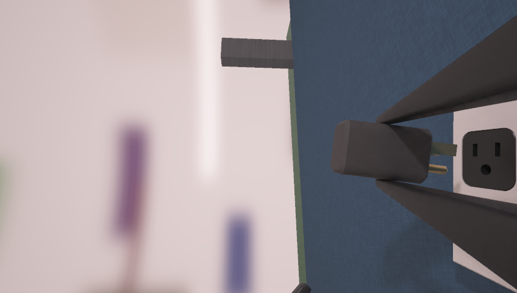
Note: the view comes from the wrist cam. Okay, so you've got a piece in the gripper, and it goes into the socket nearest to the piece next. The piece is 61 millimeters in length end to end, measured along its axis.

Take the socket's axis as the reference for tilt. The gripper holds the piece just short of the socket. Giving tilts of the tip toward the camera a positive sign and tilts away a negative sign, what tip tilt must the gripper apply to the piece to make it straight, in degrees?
-4.7°

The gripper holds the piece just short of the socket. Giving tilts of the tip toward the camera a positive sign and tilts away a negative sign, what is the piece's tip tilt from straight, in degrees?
+4.7°

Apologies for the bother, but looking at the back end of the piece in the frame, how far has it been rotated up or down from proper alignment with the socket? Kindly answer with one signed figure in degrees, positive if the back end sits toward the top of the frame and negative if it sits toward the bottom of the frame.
+6.0°

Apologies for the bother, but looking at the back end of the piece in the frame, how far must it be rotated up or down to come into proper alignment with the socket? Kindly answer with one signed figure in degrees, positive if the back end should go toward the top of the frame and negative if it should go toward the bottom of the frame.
-6.0°

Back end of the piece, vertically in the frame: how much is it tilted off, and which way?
6.0°, up

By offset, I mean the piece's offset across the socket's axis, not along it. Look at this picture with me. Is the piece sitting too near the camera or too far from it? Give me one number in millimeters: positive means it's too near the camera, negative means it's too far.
-1.7 mm

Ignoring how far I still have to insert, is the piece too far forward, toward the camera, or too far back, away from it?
It's too far back.
